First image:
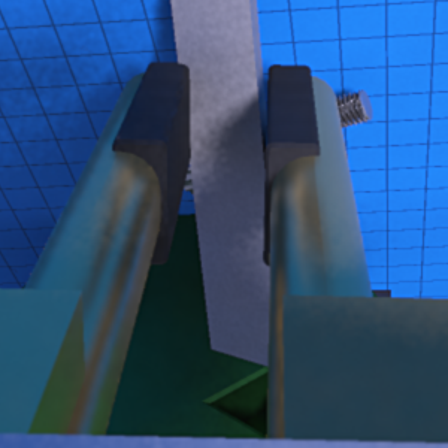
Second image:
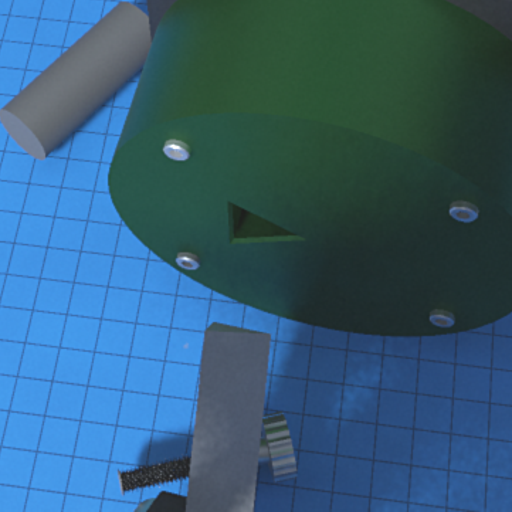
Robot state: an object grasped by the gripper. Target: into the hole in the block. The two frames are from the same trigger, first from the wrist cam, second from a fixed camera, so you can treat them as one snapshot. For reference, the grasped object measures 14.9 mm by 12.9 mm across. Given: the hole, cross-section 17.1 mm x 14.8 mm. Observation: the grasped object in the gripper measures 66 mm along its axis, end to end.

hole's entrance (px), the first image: (260, 401)
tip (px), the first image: (259, 346)
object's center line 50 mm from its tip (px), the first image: (233, 80)
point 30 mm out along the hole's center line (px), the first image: (262, 334)
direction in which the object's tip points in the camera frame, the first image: [0.08, 0.95, 0.31]
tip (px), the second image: (229, 328)
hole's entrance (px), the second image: (254, 228)
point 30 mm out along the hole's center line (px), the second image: (219, 357)
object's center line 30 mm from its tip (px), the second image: (214, 477)
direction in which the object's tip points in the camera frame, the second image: [0.11, -0.99, 0.09]
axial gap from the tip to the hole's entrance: 23 mm
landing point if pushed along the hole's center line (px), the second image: (256, 230)
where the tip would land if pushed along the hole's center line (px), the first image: (258, 397)

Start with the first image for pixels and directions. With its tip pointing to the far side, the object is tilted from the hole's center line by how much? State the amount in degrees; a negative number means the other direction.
-32

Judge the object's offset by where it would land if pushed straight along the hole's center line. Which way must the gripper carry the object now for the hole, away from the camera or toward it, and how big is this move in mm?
Toward the camera, 1 mm.

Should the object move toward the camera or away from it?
toward

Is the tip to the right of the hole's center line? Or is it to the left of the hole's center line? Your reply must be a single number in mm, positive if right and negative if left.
0

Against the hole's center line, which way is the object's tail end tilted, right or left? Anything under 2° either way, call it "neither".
left
